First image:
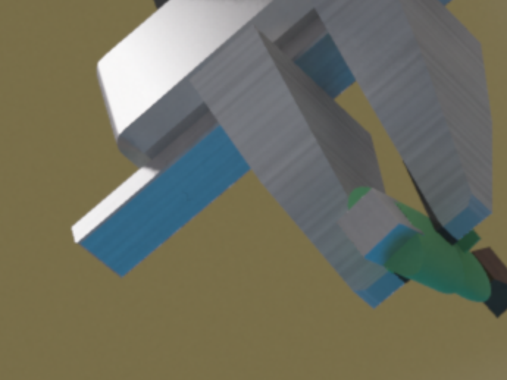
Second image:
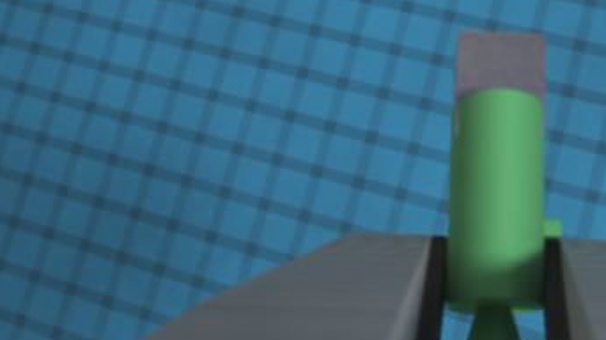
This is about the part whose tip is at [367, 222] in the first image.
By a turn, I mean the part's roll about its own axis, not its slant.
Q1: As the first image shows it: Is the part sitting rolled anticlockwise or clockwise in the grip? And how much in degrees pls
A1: 4.3 degrees anticlockwise
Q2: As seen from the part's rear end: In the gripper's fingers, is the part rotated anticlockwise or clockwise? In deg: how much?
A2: 4.3 degrees clockwise
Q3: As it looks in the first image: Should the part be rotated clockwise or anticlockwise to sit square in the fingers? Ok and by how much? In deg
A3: 4.3 degrees clockwise
